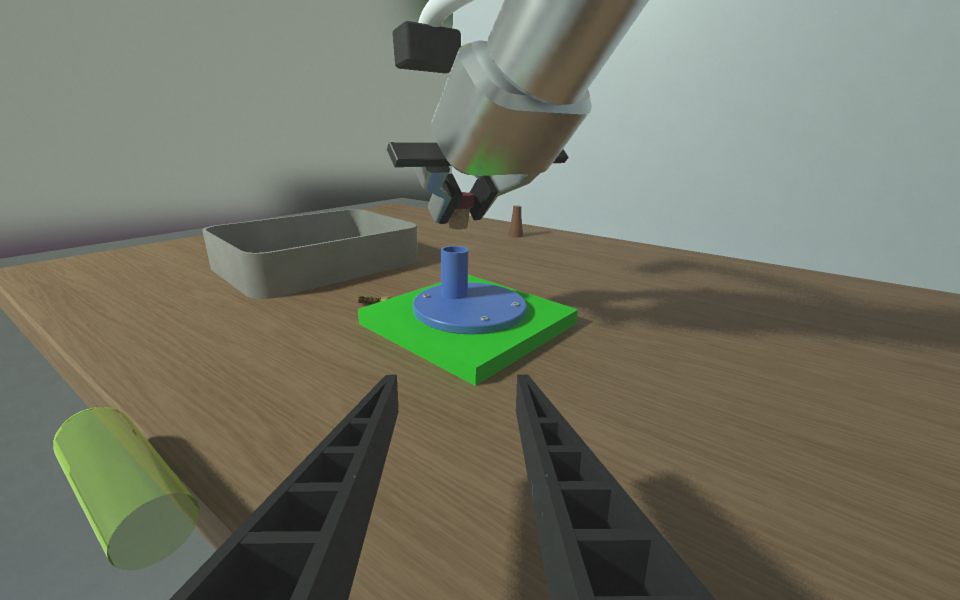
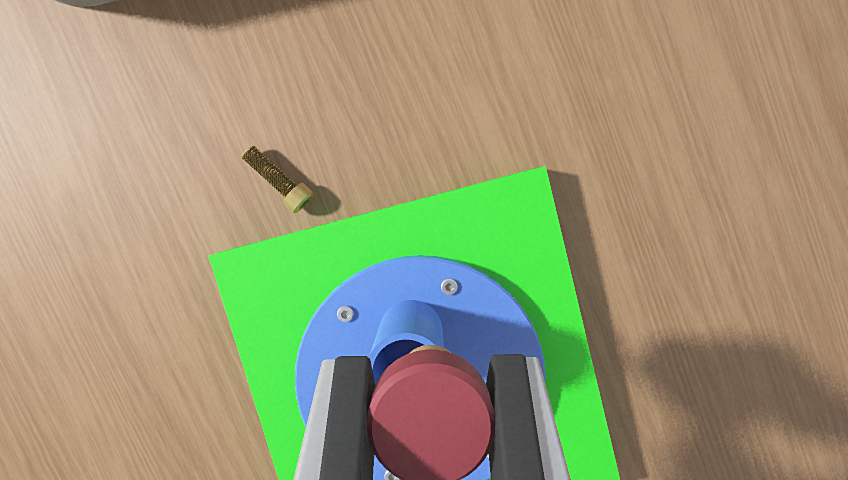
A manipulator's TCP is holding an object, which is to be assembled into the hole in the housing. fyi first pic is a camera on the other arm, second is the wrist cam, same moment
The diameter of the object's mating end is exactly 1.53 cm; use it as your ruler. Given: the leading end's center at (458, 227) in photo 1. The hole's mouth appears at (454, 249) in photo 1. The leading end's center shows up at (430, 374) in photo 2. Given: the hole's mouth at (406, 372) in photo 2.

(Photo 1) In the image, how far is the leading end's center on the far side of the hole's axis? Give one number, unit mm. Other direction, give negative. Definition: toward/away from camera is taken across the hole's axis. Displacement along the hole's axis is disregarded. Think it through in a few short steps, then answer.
Photo 1: leading end at (458, 227), hole at (454, 249)
Photo 2: leading end at (430, 374), hole at (406, 372)
Let g be the gap along the axis, d the offset away from photo 1's camera, and s the offset to the right in photo 1
s ≈ 2.4 mm
In photo 1 it looks 15.5 mm out along the axis: 0.96 g + 0.27 d = 15.5
In photo 2 it looks -0.1 mm out along the axis: 0.37 g - 0.85 d + 0.38 s = -0.1
Solving: g = 14.1 mm, d = 7.3 mm
Answer: 7.3
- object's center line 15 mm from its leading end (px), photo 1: (458, 205)
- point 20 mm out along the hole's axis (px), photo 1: (454, 220)
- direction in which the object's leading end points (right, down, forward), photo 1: [-0.03, 0.93, 0.37]
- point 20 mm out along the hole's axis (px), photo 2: (401, 410)
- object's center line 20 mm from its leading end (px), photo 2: (431, 419)
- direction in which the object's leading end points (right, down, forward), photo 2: [0.00, -0.10, 0.99]
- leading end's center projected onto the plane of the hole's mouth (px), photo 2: (430, 351)
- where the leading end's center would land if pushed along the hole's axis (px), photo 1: (458, 246)
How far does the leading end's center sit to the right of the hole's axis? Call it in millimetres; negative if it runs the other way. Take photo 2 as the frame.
5.5
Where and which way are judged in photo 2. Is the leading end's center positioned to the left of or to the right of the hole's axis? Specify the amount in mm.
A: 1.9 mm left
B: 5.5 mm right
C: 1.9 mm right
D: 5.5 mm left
B
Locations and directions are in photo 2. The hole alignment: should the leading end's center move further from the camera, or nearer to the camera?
further
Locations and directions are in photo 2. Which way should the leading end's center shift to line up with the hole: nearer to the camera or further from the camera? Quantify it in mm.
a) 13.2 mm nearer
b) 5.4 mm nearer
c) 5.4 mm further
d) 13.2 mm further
c
